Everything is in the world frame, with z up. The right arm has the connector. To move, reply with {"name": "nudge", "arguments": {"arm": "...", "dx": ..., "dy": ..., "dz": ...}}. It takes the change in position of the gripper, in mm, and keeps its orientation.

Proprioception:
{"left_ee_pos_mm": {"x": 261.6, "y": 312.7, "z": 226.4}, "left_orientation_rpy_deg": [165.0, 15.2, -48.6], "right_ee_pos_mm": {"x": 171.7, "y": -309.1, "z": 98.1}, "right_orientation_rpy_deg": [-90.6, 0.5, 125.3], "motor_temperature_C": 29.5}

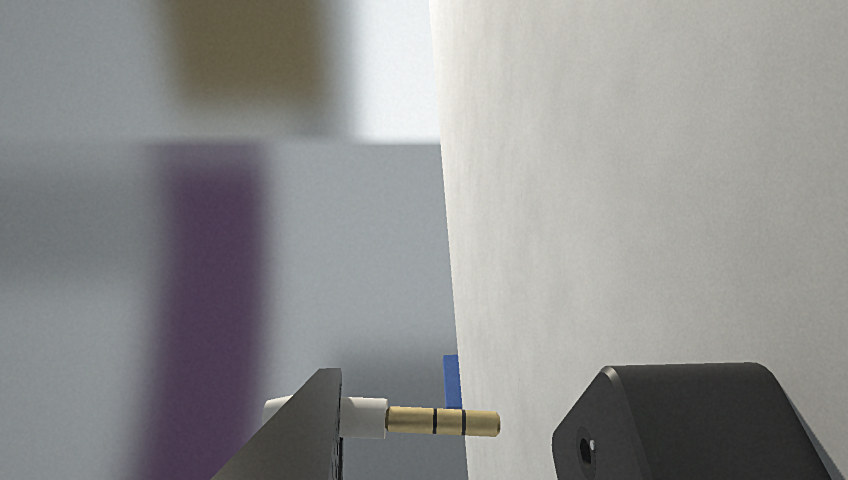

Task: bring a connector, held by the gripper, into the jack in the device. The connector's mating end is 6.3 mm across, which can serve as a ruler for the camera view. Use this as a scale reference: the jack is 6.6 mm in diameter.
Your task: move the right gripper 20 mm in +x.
{"name": "nudge", "arguments": {"arm": "right", "dx": 20.0, "dy": 0.0, "dz": 0.0}}
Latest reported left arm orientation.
[165.0, 15.2, -48.6]
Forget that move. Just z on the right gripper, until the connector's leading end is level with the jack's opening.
{"name": "nudge", "arguments": {"arm": "right", "dx": 0.0, "dy": 0.0, "dz": -18.4}}
